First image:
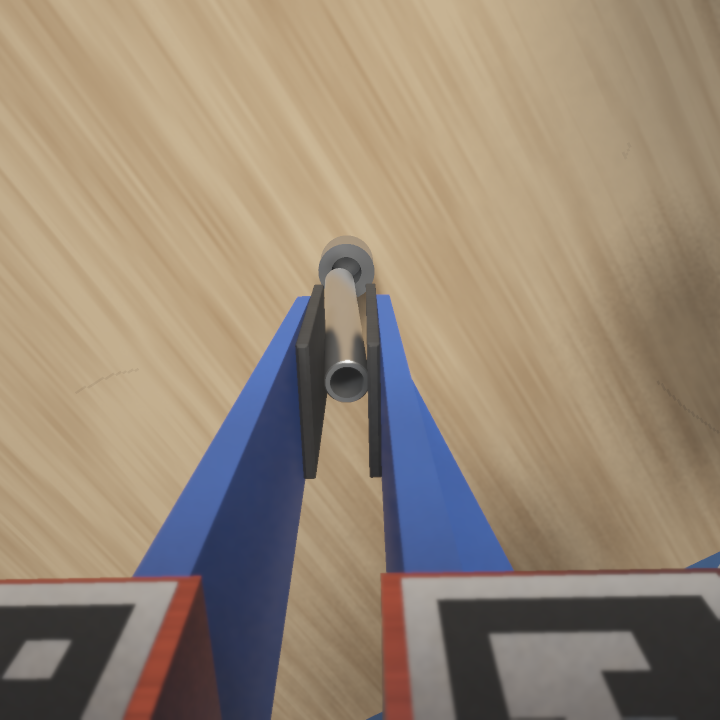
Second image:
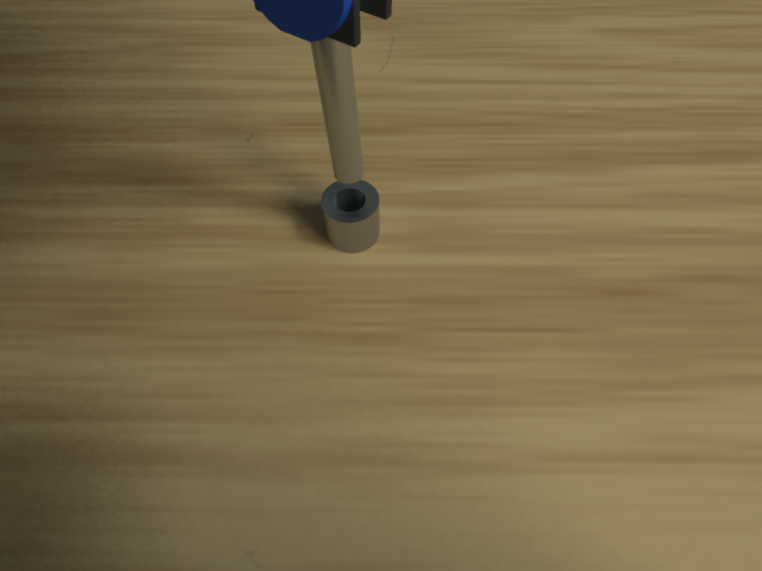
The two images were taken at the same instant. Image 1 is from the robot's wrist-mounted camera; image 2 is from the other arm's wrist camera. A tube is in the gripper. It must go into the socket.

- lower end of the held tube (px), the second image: x=349, y=172
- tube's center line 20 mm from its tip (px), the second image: x=339, y=104
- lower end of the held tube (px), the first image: x=339, y=282
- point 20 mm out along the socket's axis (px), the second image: x=344, y=138
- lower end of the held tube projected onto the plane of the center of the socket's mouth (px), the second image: x=351, y=194
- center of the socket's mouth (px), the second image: x=350, y=199
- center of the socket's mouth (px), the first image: x=346, y=271
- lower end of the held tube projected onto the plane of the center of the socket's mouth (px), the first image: x=340, y=275
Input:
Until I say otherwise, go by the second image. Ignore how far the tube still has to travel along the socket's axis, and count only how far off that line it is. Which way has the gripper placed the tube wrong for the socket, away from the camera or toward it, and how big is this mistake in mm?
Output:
Away from the camera, 1.9 mm.
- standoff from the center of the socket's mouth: 7.8 mm
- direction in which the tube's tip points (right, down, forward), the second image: [0.05, 0.51, 0.86]
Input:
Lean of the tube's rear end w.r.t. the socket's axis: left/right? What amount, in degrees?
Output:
2° left
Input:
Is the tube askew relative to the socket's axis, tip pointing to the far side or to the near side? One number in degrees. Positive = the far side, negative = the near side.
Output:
1
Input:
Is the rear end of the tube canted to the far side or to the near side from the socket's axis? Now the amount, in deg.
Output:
1° to the near side
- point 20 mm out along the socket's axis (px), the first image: x=345, y=291
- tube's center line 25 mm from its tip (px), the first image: x=341, y=313
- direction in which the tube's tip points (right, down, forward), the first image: [-0.05, -0.37, 0.93]
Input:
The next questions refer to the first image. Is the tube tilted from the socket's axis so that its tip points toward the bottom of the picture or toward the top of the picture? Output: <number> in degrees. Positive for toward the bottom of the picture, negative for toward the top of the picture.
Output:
-1
